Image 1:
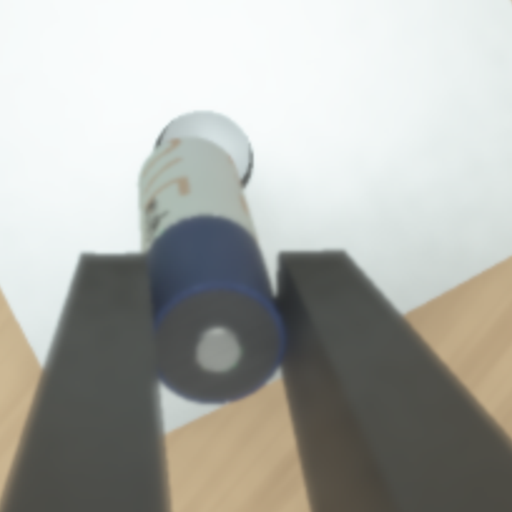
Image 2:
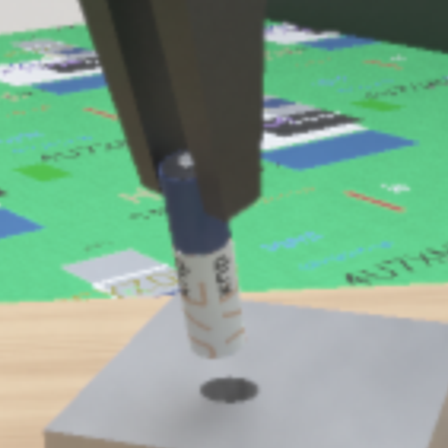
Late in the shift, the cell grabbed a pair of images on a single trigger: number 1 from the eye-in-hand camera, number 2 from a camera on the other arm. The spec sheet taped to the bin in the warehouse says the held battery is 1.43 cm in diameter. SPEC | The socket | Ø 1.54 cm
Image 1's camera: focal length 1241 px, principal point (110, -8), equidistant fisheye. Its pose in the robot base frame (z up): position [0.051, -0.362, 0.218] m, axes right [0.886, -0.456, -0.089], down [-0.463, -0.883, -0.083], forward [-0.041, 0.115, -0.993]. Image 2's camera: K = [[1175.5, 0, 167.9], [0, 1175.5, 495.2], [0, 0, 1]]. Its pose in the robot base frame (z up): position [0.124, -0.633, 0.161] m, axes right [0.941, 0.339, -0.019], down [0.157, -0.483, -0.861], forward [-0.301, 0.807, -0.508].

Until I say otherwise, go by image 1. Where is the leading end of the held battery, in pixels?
(188, 184)

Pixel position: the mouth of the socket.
(202, 160)

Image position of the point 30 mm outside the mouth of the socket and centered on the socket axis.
(199, 173)

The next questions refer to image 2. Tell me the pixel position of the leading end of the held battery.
(217, 342)

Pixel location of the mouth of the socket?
(229, 389)

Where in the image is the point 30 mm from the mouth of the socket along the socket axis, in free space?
(230, 278)

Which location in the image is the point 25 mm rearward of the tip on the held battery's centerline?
(204, 258)

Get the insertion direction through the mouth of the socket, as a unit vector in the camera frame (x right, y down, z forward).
[0.02, 0.86, 0.51]

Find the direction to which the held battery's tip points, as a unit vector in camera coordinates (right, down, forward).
[0.16, 0.70, 0.70]

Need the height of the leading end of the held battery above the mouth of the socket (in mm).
13.5

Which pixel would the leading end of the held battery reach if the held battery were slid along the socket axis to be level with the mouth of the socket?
(217, 390)

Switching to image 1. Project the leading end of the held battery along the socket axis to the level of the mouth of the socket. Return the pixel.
(190, 177)

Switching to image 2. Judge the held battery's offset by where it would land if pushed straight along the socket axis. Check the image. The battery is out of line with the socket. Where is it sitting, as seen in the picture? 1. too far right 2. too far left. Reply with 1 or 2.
2

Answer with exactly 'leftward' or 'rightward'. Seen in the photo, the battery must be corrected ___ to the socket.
rightward

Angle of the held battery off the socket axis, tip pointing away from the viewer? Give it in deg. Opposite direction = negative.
15

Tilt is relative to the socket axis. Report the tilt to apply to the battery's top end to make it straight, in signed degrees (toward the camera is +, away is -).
-15°

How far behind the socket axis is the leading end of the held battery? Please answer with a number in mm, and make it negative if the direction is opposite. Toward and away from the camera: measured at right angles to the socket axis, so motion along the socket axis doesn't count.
-0.6

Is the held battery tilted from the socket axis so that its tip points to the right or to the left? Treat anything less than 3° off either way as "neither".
Right

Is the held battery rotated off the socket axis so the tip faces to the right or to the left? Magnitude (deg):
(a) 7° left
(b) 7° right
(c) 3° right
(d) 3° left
b
